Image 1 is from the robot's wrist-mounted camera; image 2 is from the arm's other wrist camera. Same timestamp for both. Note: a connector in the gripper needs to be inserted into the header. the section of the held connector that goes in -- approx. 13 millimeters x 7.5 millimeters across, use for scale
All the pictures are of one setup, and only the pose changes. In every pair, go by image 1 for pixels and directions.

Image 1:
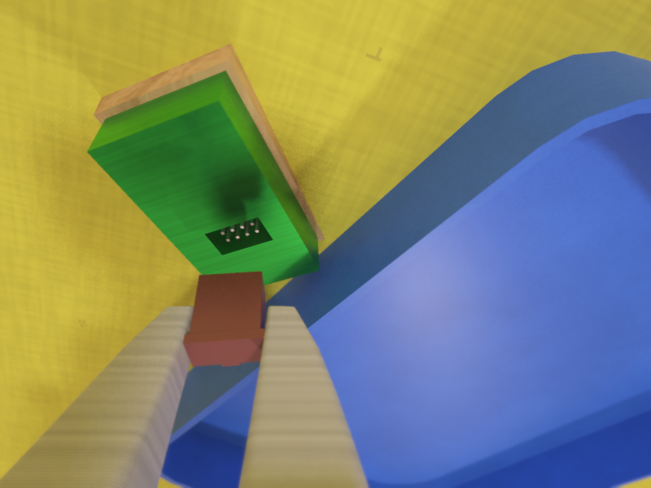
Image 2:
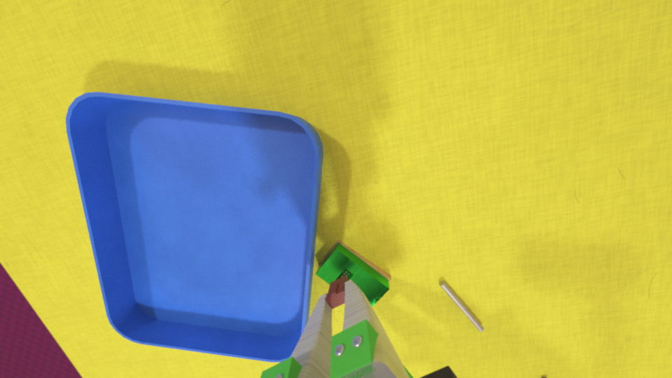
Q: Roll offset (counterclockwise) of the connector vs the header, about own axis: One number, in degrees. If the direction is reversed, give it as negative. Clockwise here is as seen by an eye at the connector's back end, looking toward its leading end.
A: -20

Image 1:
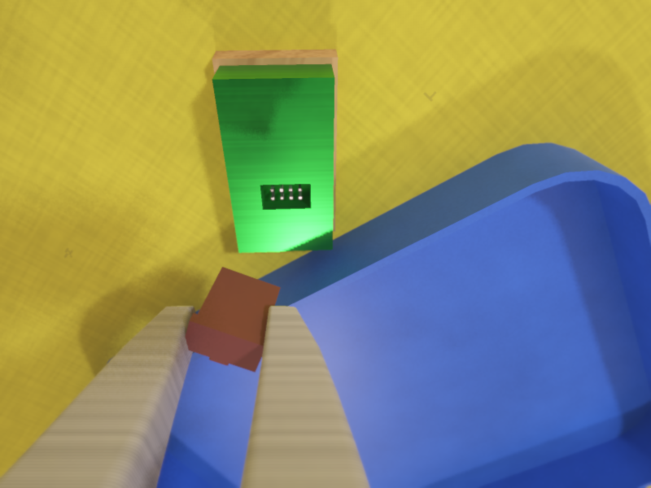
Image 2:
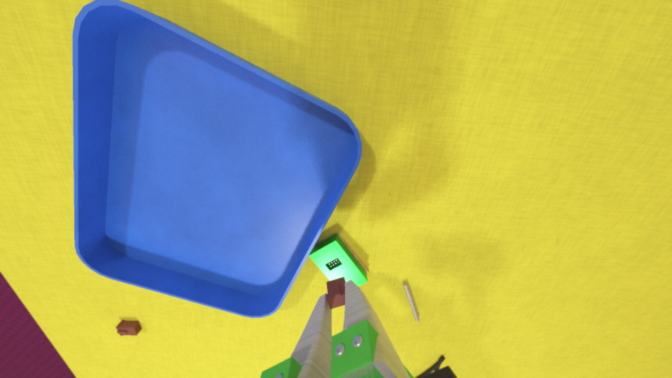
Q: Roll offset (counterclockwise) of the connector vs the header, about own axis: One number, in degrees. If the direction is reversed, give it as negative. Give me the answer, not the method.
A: -20
